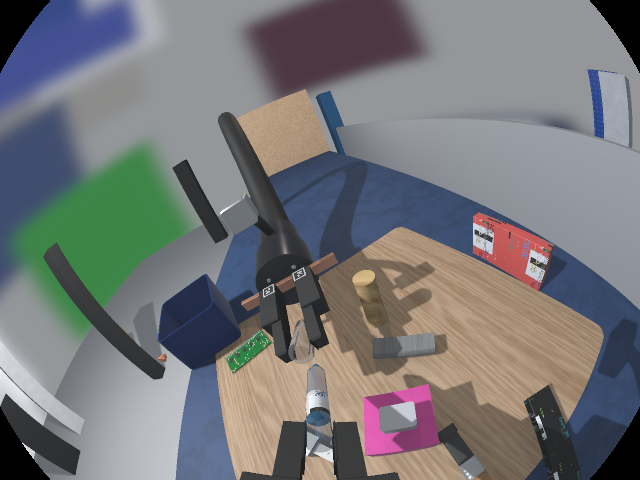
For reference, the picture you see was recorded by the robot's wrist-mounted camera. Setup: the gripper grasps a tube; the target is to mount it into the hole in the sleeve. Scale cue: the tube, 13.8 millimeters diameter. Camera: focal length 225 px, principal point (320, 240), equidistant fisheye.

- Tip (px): (315, 365)
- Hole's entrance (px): (301, 353)
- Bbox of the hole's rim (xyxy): [292, 345, 309, 360]
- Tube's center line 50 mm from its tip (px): (317, 404)
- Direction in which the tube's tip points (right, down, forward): [-0.04, 0.00, 1.00]
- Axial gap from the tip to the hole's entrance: 7.8 mm
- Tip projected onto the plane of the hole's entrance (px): (315, 360)
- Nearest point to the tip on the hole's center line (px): (300, 357)
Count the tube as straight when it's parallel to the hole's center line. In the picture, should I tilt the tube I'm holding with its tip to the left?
No
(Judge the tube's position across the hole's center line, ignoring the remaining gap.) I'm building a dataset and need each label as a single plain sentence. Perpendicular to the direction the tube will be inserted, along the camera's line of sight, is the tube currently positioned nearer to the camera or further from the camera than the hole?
It is positioned further from the camera.
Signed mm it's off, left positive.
-12.7 mm
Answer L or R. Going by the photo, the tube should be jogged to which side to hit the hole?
L
